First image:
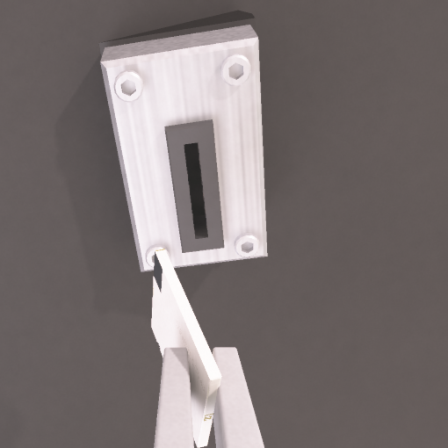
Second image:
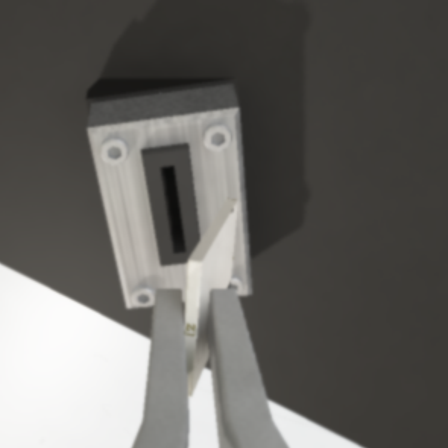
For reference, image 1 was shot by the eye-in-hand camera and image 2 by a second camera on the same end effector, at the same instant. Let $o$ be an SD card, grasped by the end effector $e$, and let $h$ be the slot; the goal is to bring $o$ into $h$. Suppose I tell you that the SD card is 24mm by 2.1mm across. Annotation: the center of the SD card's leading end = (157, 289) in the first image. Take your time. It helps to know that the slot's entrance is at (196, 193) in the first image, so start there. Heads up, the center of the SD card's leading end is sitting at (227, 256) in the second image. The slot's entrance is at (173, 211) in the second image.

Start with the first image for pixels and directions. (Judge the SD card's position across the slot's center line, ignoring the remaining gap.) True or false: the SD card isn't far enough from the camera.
False
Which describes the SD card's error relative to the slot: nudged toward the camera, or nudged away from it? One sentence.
It's nudged away from the camera.
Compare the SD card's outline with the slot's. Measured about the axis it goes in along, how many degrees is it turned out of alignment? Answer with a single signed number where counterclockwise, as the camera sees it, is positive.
-8.3 degrees
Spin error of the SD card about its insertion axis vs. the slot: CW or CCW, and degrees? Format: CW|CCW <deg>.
CW 8.3
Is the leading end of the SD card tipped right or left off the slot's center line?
Left
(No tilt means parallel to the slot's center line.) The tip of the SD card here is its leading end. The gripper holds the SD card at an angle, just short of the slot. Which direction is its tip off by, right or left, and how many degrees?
Left, 15.9 degrees
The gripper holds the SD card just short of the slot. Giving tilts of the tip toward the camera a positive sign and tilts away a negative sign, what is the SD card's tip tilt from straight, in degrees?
+15.2°
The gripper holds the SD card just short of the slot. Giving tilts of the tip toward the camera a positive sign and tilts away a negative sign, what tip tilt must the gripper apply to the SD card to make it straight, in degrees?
-15.2°
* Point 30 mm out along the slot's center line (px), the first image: (204, 256)
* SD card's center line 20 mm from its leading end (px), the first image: (187, 363)
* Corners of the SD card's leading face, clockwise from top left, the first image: (154, 249), (164, 247), (159, 324), (151, 326)
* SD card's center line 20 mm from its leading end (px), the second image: (206, 299)
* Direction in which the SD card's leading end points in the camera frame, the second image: [0.29, -0.37, 0.88]
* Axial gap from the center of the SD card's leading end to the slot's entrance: 29.5 mm
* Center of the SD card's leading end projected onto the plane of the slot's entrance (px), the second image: (215, 180)
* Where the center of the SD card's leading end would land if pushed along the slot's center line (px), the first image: (157, 224)
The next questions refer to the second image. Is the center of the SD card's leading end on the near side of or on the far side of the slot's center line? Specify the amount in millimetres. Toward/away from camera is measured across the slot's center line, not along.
Near side, 7.3 mm
